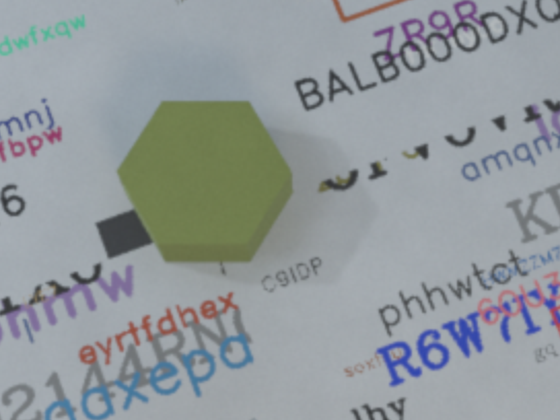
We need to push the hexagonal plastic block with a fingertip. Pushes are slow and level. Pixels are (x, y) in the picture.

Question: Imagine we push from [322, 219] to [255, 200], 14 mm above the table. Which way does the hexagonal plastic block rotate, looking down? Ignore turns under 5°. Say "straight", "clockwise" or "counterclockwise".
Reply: straight
